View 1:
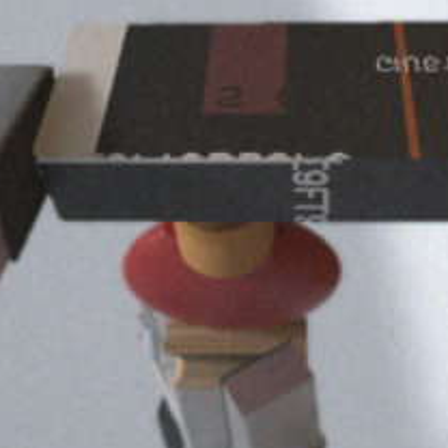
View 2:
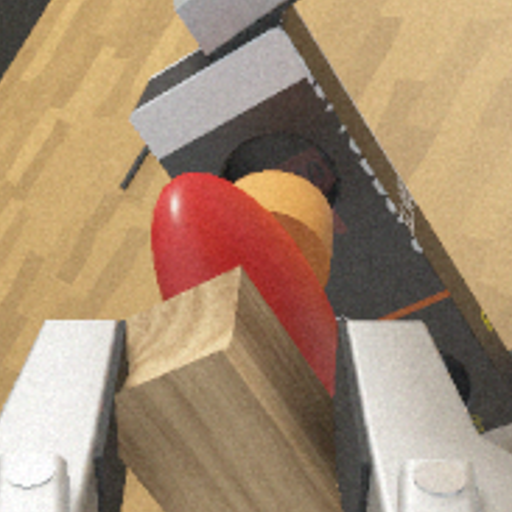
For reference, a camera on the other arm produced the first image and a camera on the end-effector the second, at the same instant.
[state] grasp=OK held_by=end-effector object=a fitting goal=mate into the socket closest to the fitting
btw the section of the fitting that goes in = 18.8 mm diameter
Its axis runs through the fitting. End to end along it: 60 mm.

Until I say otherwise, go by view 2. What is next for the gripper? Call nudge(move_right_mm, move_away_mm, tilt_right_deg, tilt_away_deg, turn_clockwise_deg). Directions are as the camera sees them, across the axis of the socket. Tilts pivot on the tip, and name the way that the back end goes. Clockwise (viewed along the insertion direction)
nudge(-0.2, -0.2, 0, 0, 0)
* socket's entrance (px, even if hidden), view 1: [214, 150]
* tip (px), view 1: [221, 190]
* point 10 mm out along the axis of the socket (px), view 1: [219, 186]
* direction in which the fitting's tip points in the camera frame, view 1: [-0.04, -0.73, -0.68]
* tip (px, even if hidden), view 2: [274, 221]
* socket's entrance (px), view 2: [278, 189]
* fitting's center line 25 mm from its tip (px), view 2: [257, 306]
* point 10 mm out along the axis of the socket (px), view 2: [273, 217]
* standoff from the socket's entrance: 11.0 mm
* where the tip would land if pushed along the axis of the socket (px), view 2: [280, 190]
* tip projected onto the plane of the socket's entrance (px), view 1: [215, 150]
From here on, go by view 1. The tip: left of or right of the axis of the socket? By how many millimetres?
0.3 mm right
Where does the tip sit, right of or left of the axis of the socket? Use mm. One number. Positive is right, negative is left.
0.3
